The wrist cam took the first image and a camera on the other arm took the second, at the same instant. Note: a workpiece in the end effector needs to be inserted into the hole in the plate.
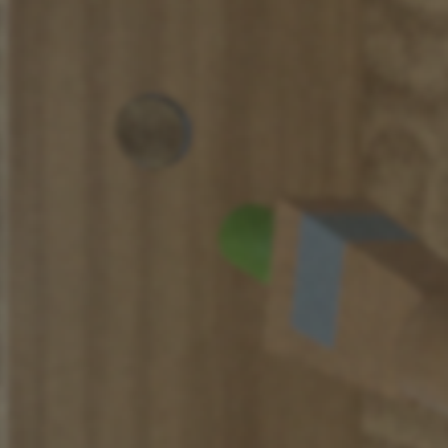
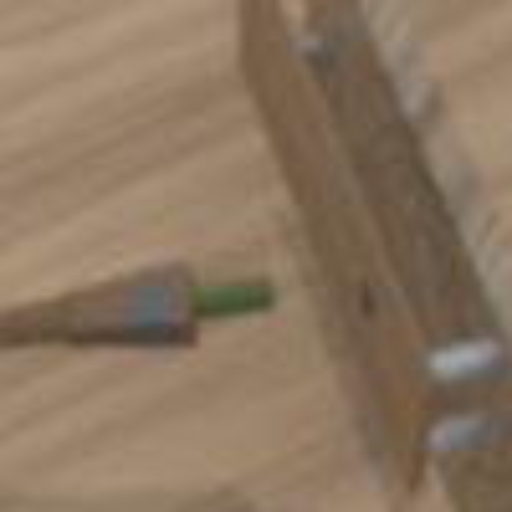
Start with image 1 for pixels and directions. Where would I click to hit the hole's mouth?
(154, 131)
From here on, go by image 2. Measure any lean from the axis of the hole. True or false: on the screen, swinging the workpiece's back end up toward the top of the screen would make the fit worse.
True
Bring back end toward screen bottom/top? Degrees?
Toward screen bottom, 6°
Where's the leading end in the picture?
(272, 292)
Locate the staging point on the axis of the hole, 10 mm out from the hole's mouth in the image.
(303, 315)
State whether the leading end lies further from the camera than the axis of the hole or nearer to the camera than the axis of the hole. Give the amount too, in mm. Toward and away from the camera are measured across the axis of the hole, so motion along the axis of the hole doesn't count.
9 mm further
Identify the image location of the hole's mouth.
(366, 300)
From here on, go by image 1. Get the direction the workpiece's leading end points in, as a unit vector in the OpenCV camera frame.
[-0.58, -0.25, 0.77]
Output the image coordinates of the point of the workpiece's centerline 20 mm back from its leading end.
(360, 297)
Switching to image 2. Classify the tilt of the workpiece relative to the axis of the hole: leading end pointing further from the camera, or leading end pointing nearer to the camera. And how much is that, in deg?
16 degrees nearer
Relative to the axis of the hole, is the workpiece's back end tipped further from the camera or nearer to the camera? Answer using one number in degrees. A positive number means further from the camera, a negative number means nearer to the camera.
16
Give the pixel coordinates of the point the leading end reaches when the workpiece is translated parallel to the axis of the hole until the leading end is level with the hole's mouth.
(345, 274)
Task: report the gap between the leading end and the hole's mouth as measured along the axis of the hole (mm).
12
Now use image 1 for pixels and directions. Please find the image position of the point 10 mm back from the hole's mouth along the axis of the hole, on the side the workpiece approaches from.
(179, 121)
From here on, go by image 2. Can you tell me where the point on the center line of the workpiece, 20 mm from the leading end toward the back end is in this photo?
(147, 309)
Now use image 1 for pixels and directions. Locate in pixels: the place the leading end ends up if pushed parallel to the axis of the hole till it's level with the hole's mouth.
(214, 237)
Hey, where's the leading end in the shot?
(248, 234)
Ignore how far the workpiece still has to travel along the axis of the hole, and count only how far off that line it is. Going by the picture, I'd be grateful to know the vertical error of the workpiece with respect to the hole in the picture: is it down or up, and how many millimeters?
Down, 9 mm
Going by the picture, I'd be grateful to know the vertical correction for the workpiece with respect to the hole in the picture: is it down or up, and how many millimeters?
Up, 9 mm
